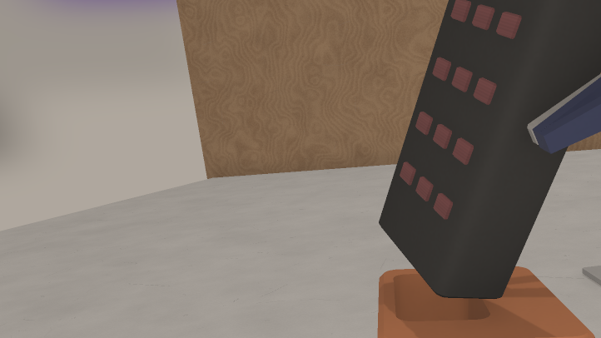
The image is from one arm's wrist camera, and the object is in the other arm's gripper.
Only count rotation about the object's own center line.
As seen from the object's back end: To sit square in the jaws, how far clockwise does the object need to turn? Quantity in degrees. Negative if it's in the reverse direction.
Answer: 5
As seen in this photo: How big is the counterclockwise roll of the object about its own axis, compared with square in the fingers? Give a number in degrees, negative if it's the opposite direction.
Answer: 5
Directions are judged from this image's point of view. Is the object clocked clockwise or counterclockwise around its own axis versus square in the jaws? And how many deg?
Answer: 5° counterclockwise
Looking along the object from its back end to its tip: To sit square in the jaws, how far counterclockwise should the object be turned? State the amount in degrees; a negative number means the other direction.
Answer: -5
